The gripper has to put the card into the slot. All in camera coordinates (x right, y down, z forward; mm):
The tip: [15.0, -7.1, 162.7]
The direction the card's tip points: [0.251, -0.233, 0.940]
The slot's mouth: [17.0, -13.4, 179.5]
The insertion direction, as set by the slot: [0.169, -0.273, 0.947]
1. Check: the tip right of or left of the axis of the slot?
Right
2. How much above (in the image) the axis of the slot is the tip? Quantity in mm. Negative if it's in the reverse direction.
-1
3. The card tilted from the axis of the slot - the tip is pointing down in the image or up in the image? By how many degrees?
2° down
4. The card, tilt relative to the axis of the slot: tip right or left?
Right
